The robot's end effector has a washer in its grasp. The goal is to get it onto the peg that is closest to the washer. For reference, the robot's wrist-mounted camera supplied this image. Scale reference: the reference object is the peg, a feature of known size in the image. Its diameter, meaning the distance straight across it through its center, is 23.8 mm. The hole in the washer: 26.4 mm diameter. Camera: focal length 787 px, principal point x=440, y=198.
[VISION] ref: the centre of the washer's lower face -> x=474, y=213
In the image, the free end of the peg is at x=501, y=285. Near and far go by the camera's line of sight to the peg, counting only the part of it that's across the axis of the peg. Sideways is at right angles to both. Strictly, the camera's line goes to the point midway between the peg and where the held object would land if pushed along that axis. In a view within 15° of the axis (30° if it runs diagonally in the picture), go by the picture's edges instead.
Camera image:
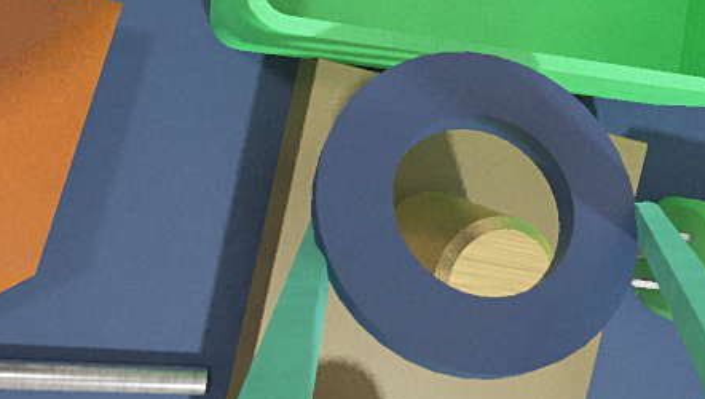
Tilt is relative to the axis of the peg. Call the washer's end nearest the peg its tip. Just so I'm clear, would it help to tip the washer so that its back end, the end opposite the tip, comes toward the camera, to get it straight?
No

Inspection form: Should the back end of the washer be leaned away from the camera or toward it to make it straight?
The back end should be leaned 15° away from the camera.

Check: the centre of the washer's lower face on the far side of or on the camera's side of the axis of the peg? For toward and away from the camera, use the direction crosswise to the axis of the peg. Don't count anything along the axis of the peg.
Camera's side

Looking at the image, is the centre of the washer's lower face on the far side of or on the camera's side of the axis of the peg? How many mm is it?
19 mm to the camera's side

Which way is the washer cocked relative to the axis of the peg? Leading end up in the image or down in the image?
Down

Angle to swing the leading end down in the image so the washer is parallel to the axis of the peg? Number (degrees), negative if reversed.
-23

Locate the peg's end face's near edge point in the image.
x=455, y=263

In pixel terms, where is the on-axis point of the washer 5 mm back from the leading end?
x=486, y=202

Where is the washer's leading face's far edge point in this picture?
x=618, y=268

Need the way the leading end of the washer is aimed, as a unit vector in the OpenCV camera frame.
[-0.28, 0.33, 0.90]

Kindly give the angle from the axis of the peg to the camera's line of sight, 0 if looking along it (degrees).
29

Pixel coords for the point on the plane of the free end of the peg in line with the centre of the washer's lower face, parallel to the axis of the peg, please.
x=430, y=196
